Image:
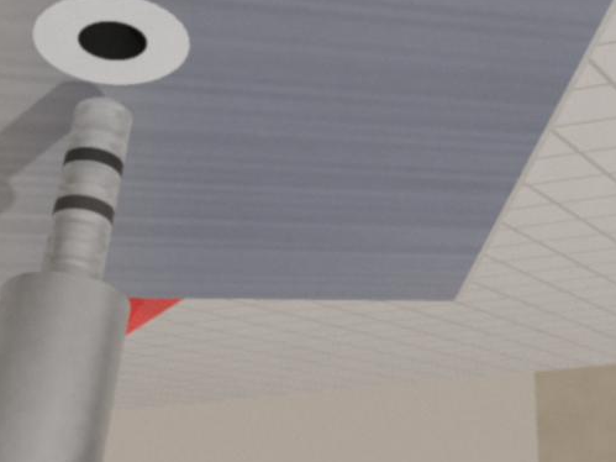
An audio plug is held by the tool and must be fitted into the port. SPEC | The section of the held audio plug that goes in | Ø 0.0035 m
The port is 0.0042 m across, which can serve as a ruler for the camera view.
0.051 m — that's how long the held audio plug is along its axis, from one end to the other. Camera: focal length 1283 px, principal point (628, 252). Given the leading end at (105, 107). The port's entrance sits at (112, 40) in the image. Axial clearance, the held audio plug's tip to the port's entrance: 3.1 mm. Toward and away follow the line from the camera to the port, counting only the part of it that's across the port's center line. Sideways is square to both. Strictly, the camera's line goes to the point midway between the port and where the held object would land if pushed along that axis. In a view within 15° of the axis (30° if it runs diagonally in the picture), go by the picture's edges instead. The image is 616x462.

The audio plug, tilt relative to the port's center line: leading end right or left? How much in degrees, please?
8 deg right
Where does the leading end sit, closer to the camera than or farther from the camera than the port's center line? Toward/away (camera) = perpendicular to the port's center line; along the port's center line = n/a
Farther
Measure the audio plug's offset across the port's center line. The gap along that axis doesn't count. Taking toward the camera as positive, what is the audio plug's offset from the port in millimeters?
-3.2 mm
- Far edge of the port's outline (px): (112, 60)
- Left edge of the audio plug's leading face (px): (85, 104)
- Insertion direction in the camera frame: [-0.17, -0.87, 0.46]
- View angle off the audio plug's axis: 58 deg
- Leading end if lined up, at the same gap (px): (112, 79)
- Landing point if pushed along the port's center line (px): (106, 69)
